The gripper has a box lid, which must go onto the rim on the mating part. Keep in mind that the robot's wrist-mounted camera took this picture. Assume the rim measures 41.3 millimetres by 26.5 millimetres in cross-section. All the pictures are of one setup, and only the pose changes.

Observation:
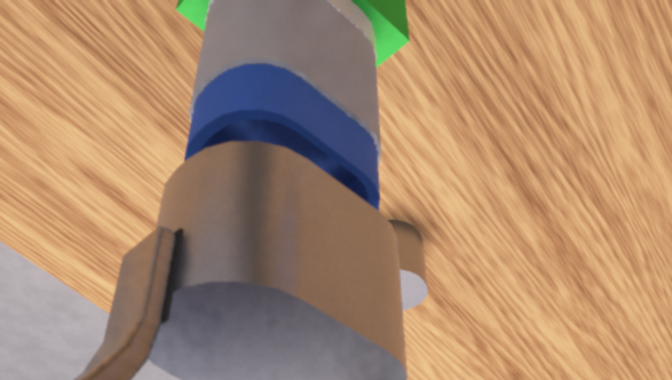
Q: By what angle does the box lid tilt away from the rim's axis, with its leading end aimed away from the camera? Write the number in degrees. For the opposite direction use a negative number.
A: 0
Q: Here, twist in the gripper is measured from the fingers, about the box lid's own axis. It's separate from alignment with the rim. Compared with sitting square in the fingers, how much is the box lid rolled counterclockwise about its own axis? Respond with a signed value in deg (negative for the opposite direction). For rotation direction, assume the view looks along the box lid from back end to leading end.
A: 0
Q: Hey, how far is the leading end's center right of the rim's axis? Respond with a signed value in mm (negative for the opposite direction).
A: 0.0
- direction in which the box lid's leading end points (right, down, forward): [0.09, -0.79, 0.61]
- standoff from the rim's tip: 11.0 mm

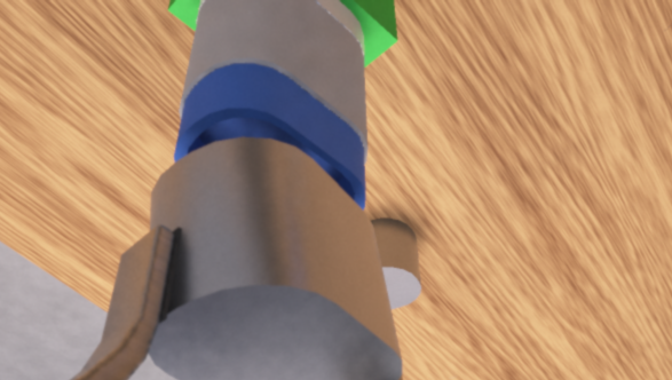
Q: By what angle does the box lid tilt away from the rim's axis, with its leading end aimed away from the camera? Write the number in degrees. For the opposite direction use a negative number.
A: -2
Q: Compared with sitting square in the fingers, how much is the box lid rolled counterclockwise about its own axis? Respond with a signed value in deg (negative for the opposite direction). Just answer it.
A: -12
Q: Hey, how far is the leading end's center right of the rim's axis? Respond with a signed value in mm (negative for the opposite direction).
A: -0.4
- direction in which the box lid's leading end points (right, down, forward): [-0.04, -0.81, 0.59]
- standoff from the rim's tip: 13.4 mm

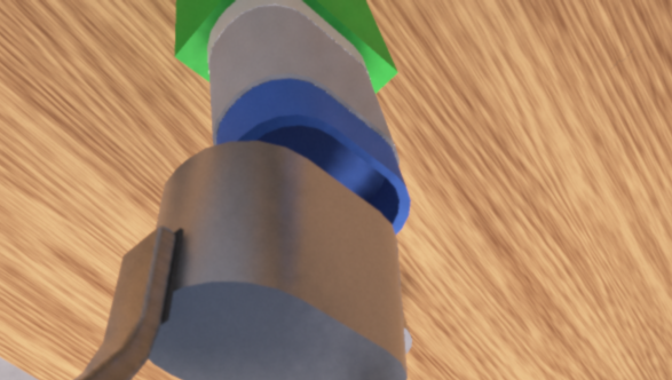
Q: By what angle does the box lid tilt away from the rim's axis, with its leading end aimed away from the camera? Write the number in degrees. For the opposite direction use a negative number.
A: -7
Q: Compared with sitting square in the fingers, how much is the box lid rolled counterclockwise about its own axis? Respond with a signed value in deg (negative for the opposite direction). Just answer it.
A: 0
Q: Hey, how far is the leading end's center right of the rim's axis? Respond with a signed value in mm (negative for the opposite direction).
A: -7.8
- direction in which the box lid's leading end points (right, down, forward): [0.09, -0.79, 0.61]
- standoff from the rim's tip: 9.9 mm

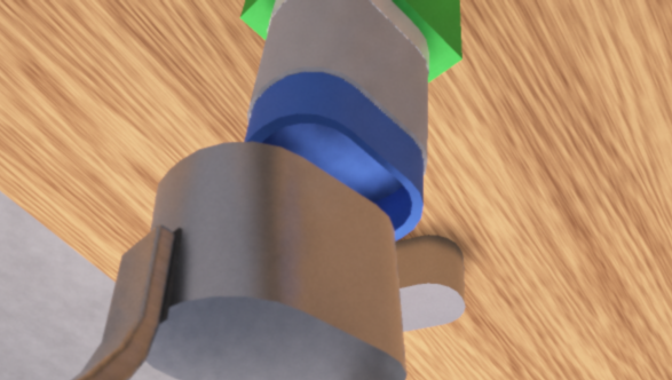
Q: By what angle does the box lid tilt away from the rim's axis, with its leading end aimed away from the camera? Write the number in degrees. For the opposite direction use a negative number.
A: -5
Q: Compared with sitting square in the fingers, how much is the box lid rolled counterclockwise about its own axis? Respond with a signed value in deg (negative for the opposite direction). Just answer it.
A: 0
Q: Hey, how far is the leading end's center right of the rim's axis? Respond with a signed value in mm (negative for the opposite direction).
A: -9.6
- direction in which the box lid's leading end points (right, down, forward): [0.06, -0.84, 0.54]
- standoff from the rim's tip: 18.4 mm
